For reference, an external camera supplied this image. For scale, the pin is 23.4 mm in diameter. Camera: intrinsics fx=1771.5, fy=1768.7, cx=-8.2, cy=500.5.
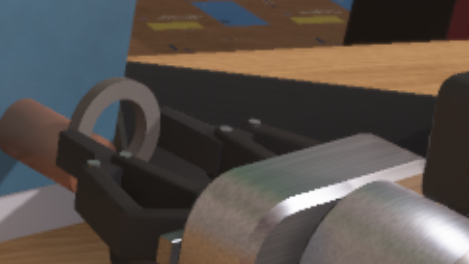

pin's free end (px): (93, 168)
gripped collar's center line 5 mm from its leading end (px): (117, 134)
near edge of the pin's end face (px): (75, 158)
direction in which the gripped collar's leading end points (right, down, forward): [-0.59, -0.42, 0.69]
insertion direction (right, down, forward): [-0.63, -0.48, 0.61]
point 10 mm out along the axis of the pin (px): (111, 178)
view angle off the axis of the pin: 49°
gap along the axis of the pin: 0.0035 m
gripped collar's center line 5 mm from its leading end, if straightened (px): (117, 135)
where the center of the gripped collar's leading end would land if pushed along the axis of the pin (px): (102, 127)
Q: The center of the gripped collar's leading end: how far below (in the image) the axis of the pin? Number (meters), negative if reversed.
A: -0.0148
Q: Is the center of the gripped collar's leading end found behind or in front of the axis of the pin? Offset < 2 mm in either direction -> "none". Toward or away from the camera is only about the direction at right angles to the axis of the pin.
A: in front
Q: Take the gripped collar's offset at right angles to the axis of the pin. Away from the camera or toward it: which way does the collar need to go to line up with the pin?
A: away
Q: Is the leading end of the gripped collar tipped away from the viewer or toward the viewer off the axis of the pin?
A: away
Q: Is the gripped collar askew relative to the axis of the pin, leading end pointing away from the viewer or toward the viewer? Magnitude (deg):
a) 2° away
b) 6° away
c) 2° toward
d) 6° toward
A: b
